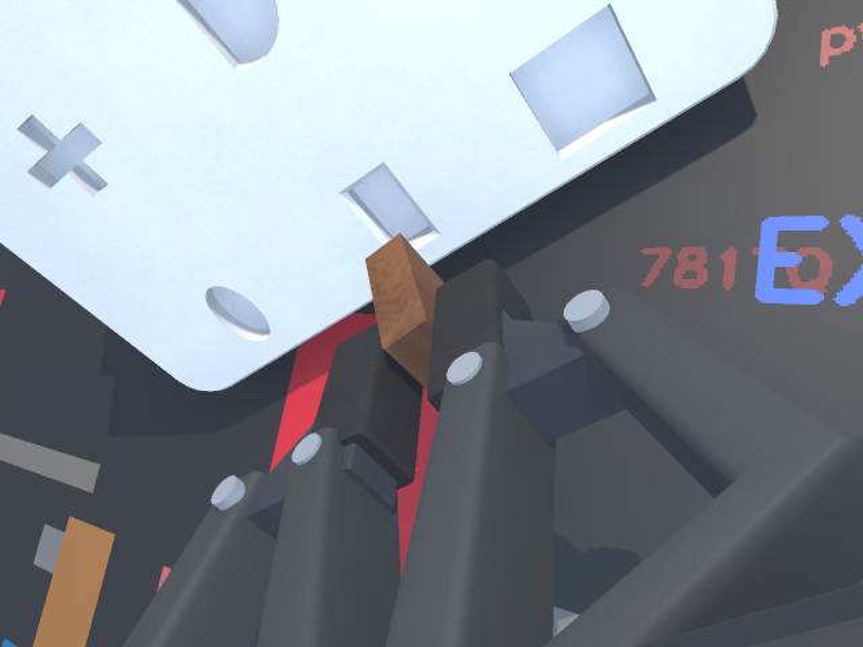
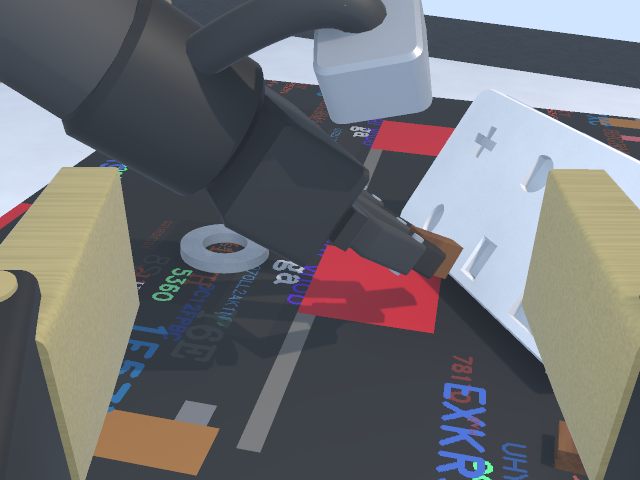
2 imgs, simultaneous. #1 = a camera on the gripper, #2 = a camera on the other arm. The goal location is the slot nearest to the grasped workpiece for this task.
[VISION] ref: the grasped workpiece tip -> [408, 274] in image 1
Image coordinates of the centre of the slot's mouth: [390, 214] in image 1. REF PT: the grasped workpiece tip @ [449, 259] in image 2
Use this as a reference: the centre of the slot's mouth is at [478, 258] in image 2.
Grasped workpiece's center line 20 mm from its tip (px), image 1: [427, 337]
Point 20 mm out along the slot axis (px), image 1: [385, 268]
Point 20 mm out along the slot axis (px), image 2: [447, 242]
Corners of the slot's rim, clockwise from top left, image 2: [483, 238], [494, 247], [473, 278], [463, 269]
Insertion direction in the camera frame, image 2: [0.78, 0.36, 0.51]
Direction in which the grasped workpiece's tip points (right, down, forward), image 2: [0.75, 0.22, 0.62]
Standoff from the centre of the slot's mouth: 13.7 mm
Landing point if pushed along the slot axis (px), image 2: [470, 270]
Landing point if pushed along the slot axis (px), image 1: [410, 237]
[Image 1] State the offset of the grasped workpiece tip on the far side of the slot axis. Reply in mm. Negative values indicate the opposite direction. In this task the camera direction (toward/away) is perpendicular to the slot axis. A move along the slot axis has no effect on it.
4.7
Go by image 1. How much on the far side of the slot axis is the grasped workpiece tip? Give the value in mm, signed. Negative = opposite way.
4.7
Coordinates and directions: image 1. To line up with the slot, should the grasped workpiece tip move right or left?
Left
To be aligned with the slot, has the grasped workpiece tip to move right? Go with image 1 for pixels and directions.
No
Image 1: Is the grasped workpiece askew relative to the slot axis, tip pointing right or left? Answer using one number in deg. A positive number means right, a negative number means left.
-10
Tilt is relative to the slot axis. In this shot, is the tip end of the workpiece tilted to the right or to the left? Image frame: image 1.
It's tilted to the left.
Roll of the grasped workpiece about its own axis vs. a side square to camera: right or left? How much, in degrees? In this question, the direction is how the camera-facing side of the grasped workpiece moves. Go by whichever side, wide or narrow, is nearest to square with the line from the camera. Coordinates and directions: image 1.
Left, 23 degrees
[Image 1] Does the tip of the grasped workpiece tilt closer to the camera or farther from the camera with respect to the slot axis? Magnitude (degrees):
Farther, 3 degrees
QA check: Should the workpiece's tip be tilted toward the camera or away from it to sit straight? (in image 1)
The tip should be tilted 3° toward the camera.
